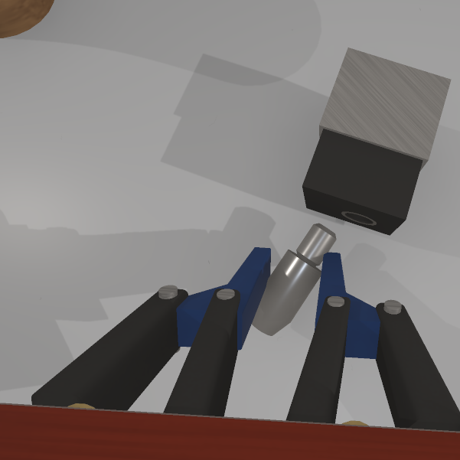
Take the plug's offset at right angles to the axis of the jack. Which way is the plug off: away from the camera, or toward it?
away

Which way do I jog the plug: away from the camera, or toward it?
toward

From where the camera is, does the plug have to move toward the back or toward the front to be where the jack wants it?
front

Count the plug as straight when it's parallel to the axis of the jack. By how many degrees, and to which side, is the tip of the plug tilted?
15° to the right

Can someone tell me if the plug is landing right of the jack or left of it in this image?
It's landing left of it.

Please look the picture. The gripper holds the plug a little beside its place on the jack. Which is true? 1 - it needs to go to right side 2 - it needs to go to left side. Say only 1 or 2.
1

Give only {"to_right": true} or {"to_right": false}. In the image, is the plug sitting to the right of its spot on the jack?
{"to_right": false}

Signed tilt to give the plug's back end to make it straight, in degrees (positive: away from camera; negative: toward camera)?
-7°

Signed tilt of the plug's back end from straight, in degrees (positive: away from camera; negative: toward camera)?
+7°
